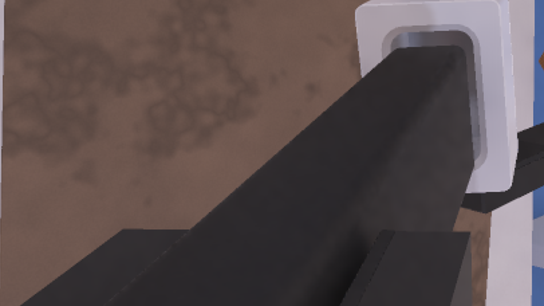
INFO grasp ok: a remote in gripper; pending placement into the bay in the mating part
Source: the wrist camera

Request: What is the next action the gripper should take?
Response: It's lined up and straight, so push it straight in.
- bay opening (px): (435, 101)
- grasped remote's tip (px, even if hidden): (433, 110)
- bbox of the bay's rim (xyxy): [387, 30, 481, 168]
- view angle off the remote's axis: 17°
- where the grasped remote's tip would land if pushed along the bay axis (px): (439, 101)
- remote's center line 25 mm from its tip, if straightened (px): (415, 141)
